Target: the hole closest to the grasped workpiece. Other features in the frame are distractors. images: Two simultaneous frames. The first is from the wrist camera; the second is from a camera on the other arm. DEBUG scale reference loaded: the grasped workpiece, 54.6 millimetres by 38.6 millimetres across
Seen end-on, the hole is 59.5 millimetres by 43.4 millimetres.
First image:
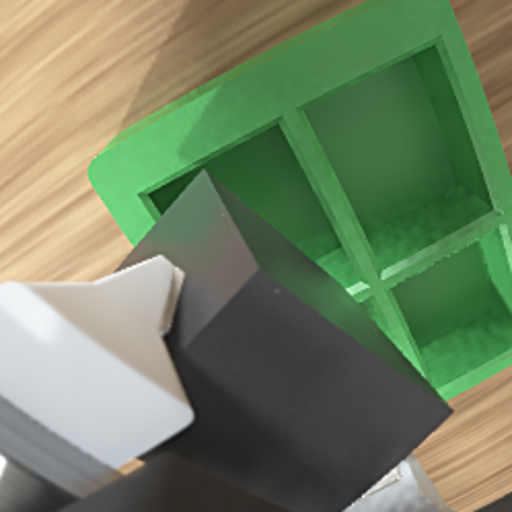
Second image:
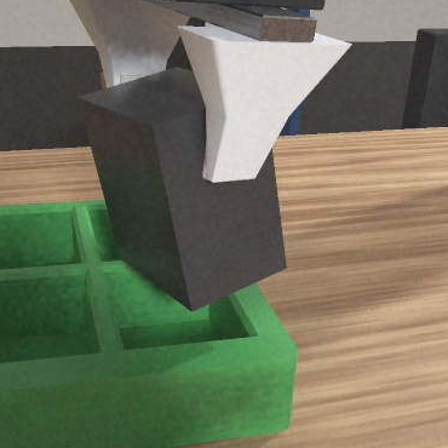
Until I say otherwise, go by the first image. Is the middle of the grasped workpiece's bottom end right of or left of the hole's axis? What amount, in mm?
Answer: Left, 9.0 mm
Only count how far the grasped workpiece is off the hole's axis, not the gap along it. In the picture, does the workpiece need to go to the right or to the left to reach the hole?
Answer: It needs to go to the right.
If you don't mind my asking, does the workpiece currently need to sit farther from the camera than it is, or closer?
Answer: closer
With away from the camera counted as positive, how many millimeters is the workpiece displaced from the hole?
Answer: 4.3 mm
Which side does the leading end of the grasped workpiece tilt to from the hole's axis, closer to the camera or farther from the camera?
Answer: Farther
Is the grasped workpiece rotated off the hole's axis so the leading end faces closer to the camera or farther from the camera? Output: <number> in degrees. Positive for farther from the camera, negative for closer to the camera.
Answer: 4.2
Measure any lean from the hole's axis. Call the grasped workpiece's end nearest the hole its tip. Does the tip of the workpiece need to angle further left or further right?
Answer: Further right
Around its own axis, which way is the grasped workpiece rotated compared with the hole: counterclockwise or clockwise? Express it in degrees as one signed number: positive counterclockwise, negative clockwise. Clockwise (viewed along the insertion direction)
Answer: 17.8
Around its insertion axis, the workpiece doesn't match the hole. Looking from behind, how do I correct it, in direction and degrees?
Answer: Clockwise by 17.8°
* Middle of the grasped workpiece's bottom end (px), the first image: (231, 281)
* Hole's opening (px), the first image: (260, 244)
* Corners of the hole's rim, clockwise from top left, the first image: (146, 196), (279, 124), (362, 284), (245, 340)
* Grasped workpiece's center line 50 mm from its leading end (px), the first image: (279, 395)
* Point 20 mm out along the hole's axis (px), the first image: (264, 278)
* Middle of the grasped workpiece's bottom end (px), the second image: (199, 263)
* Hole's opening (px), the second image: (172, 298)
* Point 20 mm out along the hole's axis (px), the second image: (172, 248)
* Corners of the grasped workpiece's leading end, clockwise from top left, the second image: (120, 259), (205, 224), (286, 268), (191, 312)
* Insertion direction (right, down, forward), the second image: [-0.04, 0.85, 0.52]
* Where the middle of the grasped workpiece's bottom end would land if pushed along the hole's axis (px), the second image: (198, 296)
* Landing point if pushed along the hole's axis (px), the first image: (231, 258)
